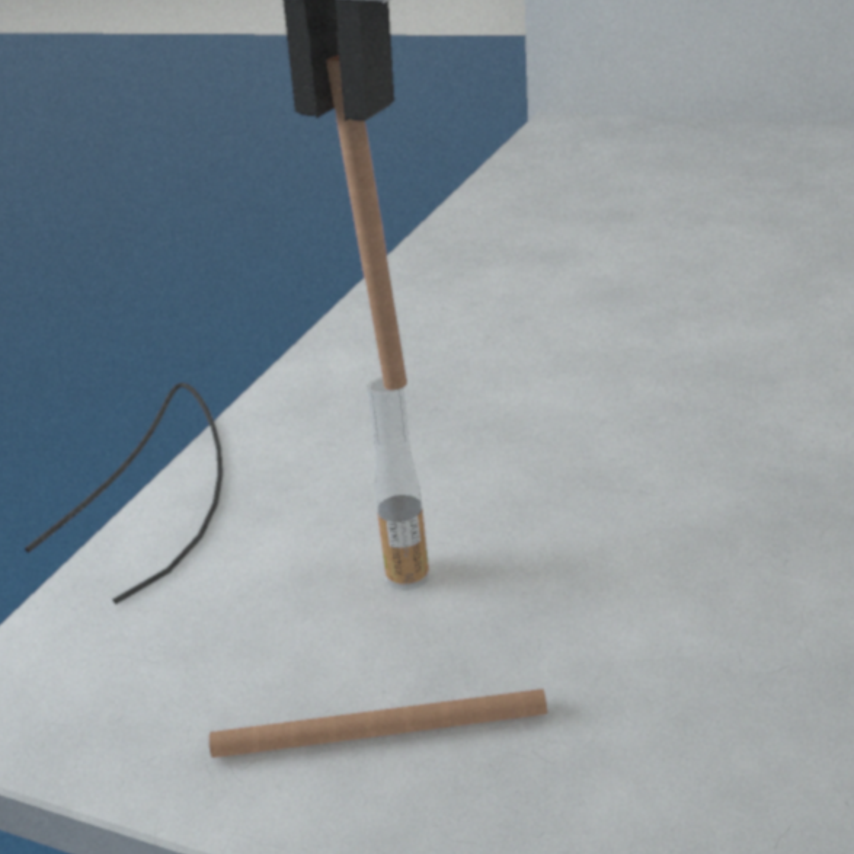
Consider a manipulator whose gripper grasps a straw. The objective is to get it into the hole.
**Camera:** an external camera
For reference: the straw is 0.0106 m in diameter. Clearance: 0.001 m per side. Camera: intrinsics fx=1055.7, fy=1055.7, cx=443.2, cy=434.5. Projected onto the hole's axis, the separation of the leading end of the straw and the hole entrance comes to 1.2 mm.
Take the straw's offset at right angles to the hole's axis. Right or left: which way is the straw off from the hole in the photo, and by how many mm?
Right, 4.7 mm

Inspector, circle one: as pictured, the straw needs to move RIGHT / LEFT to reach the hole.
Left

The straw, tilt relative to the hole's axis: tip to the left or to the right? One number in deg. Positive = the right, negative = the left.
3

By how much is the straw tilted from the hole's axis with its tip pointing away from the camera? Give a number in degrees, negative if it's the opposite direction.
-1

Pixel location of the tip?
x=395, y=384

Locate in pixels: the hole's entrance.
x=384, y=385

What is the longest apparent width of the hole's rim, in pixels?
28 px

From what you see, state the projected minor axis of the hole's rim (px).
14 px

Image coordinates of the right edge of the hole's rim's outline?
x=399, y=383

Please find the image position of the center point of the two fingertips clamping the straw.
x=345, y=111

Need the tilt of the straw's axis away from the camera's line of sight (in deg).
62°

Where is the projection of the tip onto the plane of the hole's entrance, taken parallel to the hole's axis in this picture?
x=396, y=386

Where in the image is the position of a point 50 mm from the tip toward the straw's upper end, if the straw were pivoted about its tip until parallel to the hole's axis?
x=383, y=279
